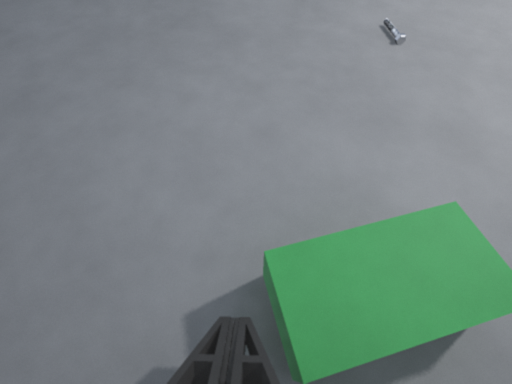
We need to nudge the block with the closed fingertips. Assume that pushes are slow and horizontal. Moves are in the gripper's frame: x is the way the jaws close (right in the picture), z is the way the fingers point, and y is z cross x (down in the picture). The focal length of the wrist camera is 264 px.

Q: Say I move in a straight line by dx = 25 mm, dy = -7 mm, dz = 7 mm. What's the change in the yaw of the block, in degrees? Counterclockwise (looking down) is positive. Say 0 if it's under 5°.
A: 0

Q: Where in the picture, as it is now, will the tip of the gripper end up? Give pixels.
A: [293, 303]
